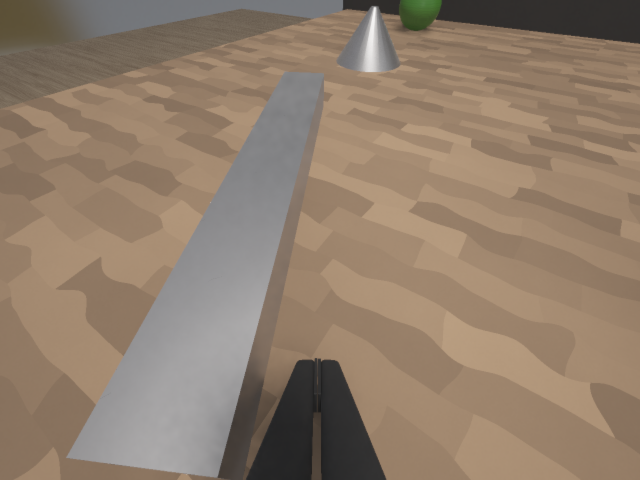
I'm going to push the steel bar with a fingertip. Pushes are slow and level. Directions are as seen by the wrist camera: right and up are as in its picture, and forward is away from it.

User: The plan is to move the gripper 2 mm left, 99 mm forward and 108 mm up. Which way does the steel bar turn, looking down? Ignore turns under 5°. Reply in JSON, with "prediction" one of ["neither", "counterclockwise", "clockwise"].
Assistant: {"prediction": "neither"}

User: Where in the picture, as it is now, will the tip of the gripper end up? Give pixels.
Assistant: (315, 150)
